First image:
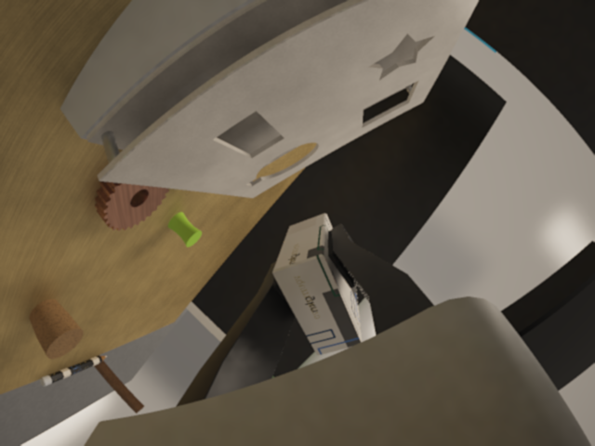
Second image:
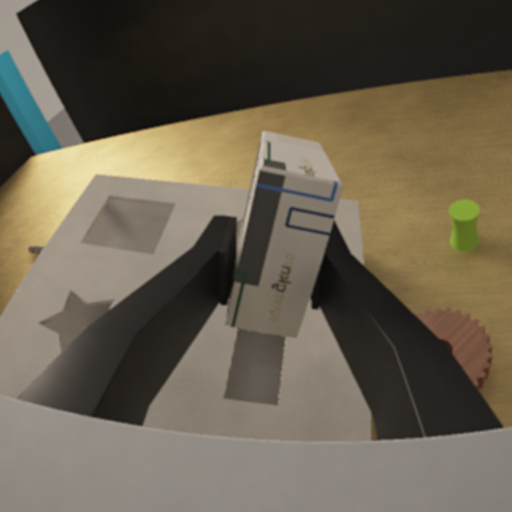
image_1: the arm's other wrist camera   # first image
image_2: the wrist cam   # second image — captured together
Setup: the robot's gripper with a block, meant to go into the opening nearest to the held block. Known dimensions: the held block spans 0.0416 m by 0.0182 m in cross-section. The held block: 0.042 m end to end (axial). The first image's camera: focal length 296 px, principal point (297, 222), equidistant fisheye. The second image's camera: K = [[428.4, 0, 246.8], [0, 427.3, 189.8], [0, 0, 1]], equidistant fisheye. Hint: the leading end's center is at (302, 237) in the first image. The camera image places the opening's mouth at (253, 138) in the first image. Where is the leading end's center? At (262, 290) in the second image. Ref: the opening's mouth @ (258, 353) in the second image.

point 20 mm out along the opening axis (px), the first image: (274, 177)
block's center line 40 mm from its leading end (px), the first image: (338, 315)
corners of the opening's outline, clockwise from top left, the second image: (241, 307), (288, 312), (278, 405), (223, 398)
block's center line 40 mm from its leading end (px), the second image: (294, 159)
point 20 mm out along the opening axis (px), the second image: (260, 323)
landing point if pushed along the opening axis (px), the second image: (255, 370)
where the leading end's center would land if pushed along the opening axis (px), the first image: (246, 134)
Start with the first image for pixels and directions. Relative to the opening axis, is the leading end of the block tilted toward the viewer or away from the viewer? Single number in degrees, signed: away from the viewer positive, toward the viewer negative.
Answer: -20
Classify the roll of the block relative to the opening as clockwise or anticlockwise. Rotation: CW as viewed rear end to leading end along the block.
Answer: anticlockwise
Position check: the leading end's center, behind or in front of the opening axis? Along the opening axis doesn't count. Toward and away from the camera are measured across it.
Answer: in front
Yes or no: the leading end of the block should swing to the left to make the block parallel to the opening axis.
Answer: yes
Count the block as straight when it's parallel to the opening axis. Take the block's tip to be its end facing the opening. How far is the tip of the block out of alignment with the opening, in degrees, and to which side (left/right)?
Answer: 4 degrees, right
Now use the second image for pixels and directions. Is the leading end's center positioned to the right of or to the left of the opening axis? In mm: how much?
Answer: left, 0.4 mm
